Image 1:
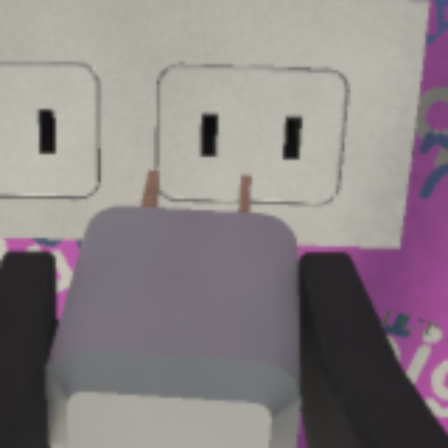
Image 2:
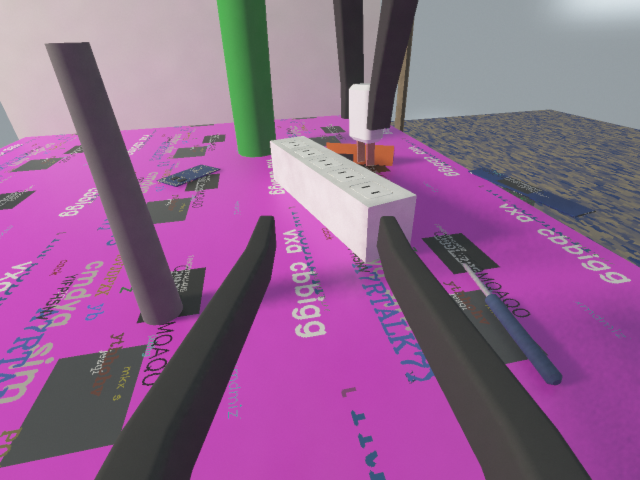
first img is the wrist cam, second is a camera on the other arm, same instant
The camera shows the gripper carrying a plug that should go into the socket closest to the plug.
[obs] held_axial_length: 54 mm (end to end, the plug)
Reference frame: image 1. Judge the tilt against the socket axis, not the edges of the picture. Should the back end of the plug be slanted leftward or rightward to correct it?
It should be slanted rightward.
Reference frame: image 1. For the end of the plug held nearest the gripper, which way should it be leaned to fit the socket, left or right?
right
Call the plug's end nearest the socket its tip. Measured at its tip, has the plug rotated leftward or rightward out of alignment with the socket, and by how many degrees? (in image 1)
Rightward, 4°
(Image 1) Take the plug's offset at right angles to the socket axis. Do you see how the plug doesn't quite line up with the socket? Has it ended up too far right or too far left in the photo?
It's ended up too far left.
